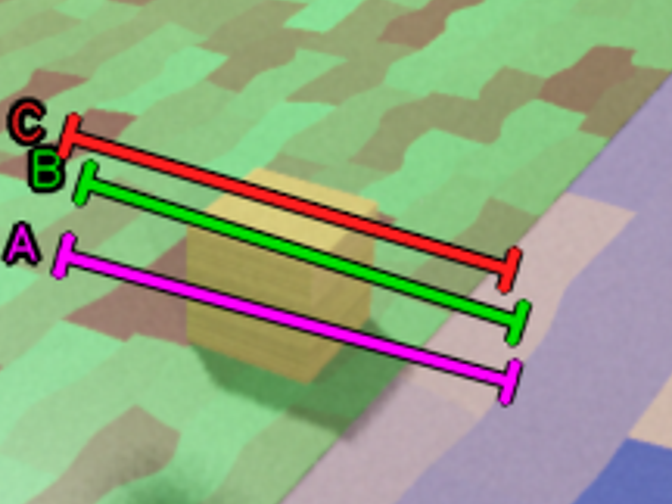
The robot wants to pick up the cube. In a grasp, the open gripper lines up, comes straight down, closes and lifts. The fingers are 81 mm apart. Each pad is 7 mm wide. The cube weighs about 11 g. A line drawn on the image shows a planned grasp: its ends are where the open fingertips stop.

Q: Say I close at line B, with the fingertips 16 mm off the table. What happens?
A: It's held firmly, and lifts cleanly.
